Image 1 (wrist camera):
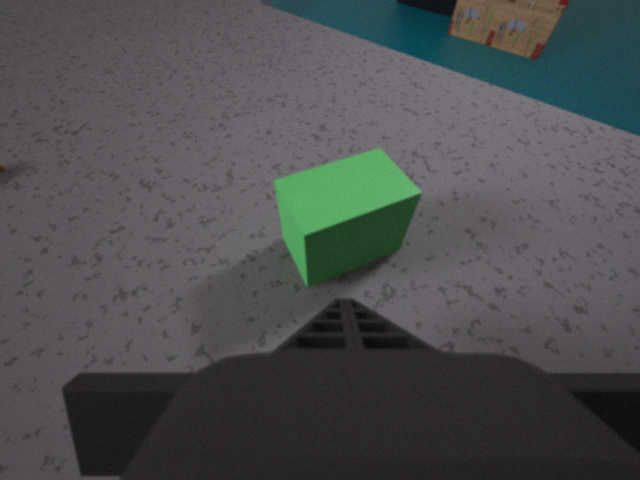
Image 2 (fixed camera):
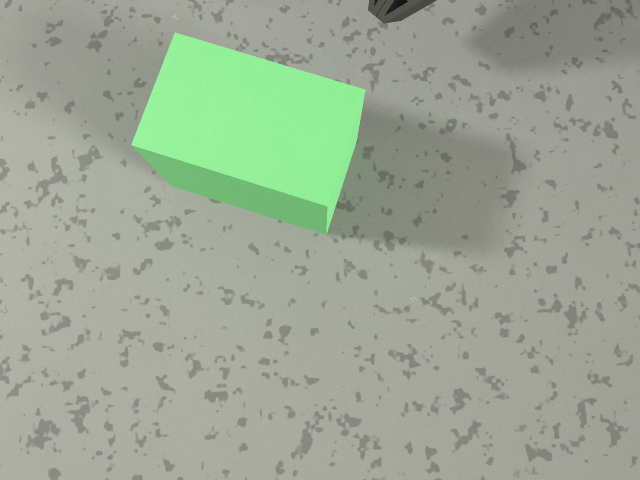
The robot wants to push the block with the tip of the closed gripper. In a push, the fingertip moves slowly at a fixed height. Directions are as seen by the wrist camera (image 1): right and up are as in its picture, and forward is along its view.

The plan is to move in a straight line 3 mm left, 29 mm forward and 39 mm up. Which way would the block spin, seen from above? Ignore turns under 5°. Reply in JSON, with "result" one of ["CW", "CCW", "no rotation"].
{"result": "CW"}

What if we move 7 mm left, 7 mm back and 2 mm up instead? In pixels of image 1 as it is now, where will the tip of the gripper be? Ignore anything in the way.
[327, 318]

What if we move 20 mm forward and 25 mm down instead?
[340, 358]
